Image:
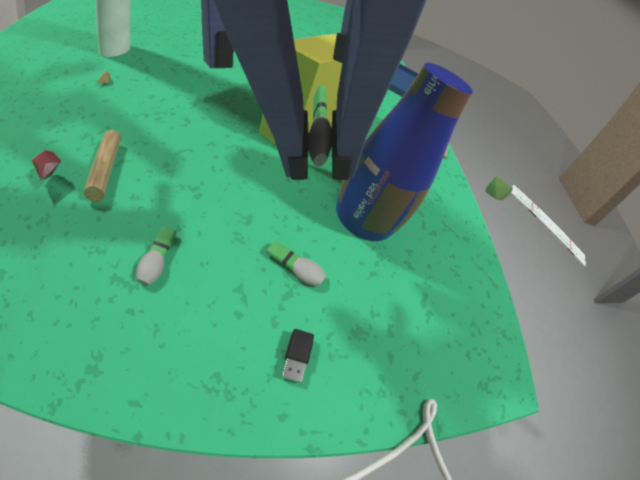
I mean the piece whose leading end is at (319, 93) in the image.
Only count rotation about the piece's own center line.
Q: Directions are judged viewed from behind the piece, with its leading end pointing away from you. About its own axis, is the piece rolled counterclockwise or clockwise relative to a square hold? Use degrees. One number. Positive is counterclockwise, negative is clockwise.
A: -15
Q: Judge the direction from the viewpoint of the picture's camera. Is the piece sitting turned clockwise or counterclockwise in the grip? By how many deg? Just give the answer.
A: Clockwise, 15 degrees
